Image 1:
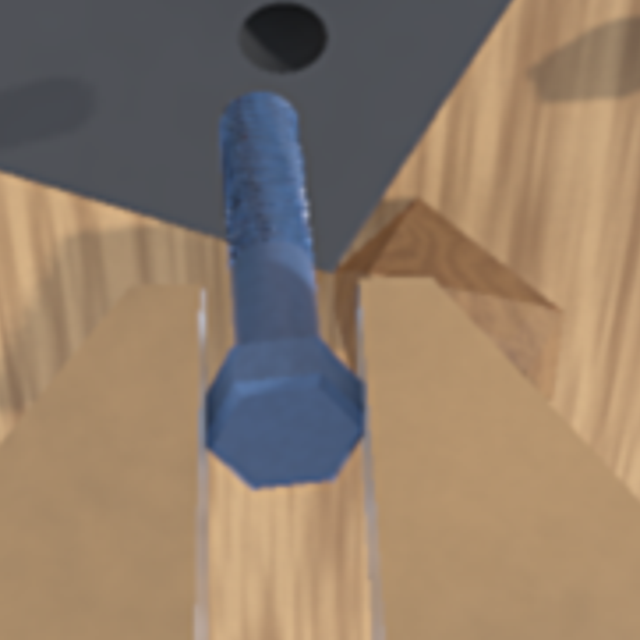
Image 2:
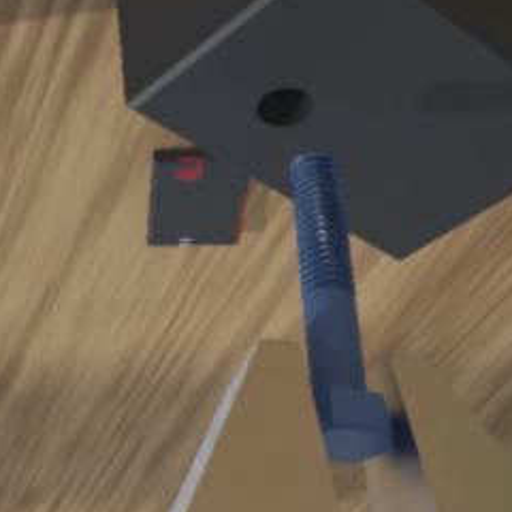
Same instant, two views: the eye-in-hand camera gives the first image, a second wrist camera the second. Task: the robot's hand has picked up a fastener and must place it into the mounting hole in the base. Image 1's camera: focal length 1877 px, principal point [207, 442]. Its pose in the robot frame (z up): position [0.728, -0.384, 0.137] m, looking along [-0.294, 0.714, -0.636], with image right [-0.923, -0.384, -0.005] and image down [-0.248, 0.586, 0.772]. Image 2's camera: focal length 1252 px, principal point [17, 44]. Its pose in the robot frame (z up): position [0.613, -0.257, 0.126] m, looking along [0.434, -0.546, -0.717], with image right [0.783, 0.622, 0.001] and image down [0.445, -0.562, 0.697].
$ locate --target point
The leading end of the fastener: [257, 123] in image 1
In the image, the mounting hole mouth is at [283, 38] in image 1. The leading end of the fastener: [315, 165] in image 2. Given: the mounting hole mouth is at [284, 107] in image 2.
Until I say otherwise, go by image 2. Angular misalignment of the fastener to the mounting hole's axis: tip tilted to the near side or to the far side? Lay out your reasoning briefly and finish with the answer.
If it were straight, the fastener would be seen about 51° from end-on
It's seen about 56° from end-on
Its rear end leans 56 - 51 = 5° to the far side, so its tip points to the near side
=> Near side
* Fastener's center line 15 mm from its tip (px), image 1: [271, 273]
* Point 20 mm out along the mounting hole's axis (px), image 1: [290, 256]
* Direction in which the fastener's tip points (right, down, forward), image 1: [-0.03, -0.69, 0.72]
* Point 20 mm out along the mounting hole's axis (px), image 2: [318, 266]
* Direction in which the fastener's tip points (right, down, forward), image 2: [0.07, -0.77, 0.64]
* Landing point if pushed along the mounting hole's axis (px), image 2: [302, 107]
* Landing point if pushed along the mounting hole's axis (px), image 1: [256, 44]
